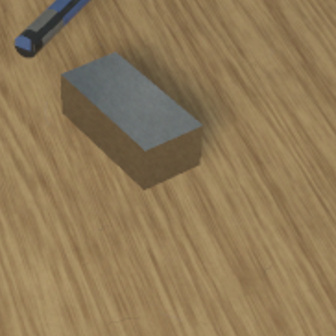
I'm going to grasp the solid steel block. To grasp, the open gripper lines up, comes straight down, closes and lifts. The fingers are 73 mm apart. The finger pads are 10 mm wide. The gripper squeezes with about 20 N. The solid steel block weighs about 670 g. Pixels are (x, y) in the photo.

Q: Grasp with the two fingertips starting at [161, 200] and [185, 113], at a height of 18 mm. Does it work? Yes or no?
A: No
